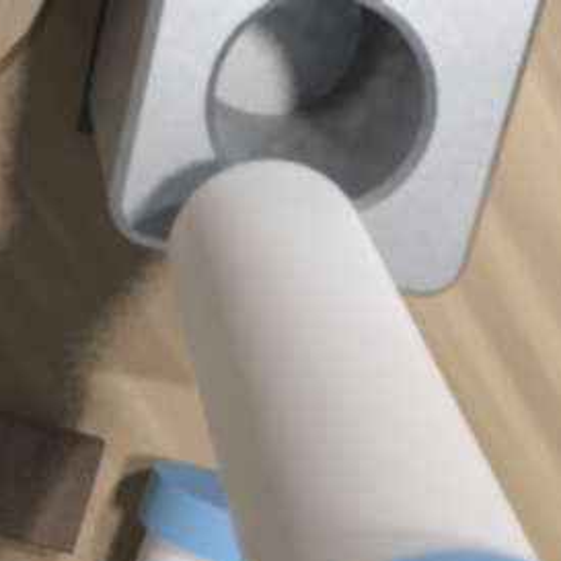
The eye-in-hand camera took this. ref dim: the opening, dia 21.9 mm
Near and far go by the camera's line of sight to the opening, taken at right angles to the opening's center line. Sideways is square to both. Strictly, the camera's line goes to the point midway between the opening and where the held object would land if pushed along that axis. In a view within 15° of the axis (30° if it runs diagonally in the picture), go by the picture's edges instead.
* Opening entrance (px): (322, 106)
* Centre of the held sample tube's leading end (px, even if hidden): (264, 252)
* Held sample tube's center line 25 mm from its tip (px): (303, 353)
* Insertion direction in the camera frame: [-0.17, -0.43, 0.89]
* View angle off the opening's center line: 17°
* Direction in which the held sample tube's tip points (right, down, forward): [-0.17, -0.46, 0.87]
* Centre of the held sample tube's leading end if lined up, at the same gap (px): (339, 134)
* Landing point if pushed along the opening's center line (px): (251, 219)

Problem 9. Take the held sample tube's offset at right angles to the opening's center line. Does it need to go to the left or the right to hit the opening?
right

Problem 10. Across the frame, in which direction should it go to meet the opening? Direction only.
right

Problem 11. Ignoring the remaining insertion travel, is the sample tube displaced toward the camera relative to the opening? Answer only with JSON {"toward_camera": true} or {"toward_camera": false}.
{"toward_camera": false}

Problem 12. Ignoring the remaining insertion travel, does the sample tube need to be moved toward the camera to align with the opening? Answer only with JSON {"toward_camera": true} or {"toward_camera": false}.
{"toward_camera": true}

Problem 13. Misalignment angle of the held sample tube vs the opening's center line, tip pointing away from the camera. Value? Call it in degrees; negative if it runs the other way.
-2
